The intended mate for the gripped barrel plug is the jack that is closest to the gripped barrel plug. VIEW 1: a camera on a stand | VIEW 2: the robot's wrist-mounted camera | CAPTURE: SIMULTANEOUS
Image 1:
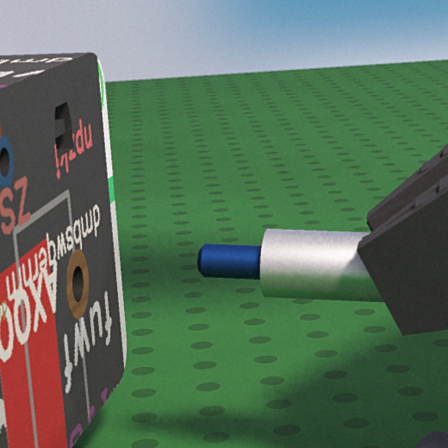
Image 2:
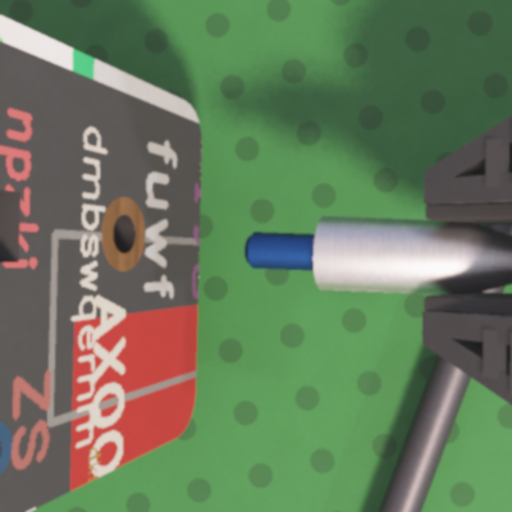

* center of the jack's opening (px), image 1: (77, 283)
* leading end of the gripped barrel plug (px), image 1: (200, 260)
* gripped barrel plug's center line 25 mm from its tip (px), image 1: (352, 266)
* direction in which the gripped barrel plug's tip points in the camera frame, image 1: [-0.99, -0.03, 0.13]
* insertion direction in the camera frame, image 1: [-0.99, 0.02, 0.13]
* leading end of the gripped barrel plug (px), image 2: (249, 249)
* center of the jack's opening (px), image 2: (124, 234)
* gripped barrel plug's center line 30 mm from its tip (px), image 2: (450, 257)
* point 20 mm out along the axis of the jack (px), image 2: (250, 237)
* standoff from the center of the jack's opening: 21.7 mm
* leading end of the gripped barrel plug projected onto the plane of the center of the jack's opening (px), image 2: (106, 246)
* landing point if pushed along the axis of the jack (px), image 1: (71, 261)

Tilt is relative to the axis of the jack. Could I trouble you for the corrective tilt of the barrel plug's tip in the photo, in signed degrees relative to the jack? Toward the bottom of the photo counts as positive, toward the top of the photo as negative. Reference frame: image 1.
+3°

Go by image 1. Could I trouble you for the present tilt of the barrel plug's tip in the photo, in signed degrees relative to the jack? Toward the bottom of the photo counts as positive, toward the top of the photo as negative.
-3°

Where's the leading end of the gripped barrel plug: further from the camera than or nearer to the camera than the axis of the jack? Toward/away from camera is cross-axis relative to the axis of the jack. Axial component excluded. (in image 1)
nearer

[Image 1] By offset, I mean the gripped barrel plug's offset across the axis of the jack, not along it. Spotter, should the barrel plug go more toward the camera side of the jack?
No

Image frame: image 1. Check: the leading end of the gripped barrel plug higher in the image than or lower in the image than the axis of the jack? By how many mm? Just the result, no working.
higher, 3.7 mm

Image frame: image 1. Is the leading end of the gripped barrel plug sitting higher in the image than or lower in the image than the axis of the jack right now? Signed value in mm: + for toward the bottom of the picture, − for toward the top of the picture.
-3.7
